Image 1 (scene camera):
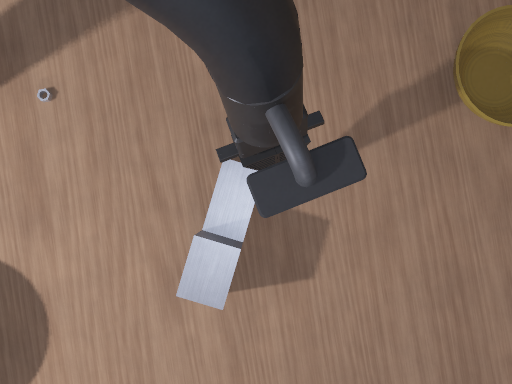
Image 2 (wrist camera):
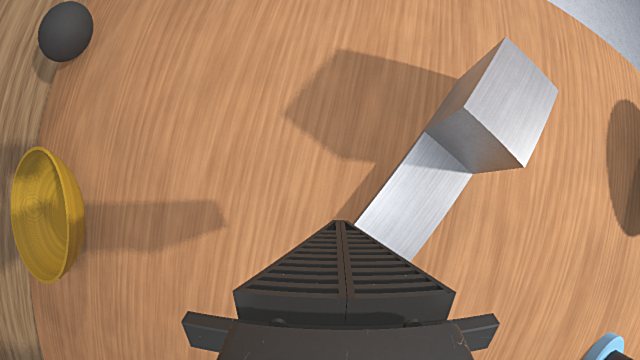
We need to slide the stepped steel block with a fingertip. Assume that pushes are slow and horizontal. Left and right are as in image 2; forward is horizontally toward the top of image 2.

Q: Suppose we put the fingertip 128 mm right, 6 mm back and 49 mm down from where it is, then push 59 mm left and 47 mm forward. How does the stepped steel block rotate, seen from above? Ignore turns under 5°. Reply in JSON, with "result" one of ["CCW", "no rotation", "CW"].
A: {"result": "CW"}
